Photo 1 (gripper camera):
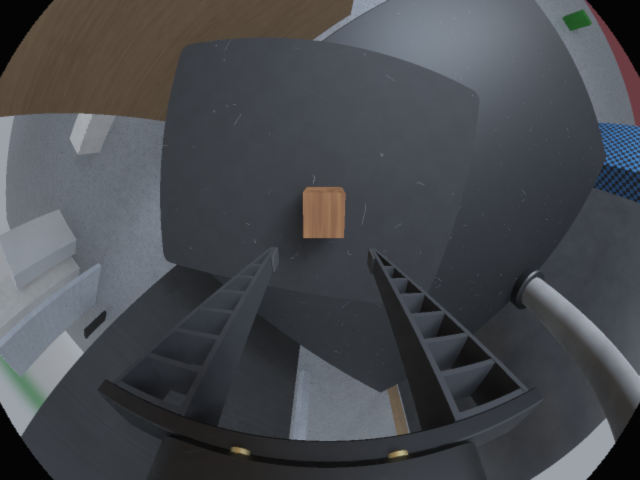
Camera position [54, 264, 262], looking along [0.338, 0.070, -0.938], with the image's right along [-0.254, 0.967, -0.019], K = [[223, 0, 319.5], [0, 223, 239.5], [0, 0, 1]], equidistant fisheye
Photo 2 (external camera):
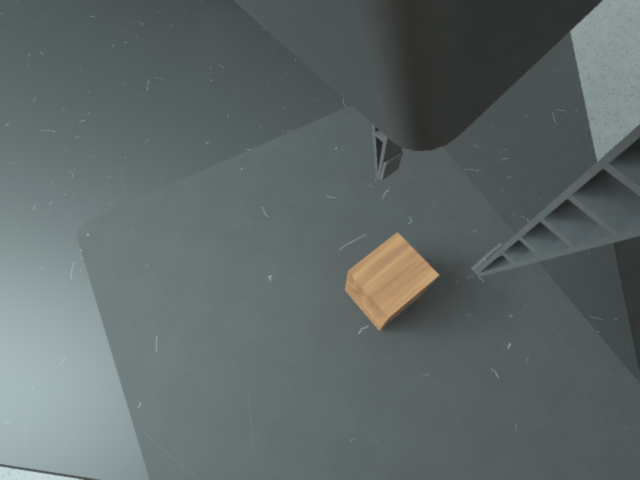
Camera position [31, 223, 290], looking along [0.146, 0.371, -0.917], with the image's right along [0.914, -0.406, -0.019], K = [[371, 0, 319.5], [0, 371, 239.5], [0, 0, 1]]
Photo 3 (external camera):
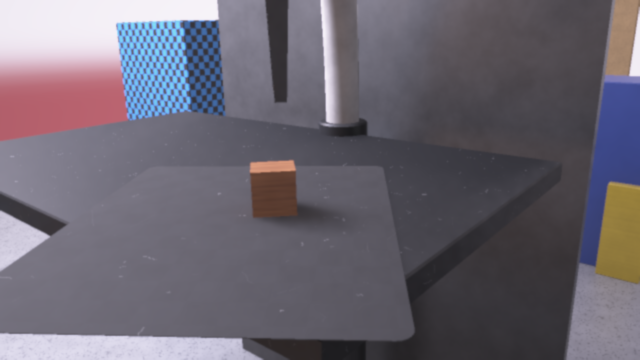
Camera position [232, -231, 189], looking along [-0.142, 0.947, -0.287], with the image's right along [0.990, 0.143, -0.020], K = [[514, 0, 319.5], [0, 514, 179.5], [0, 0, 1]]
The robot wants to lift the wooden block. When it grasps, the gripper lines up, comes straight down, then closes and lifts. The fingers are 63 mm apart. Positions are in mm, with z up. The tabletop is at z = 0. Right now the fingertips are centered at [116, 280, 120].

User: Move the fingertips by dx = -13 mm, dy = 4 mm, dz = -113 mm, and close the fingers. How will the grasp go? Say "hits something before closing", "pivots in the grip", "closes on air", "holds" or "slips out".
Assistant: holds

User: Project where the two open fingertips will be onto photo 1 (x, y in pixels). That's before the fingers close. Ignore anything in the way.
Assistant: [303, 206] and [356, 207]
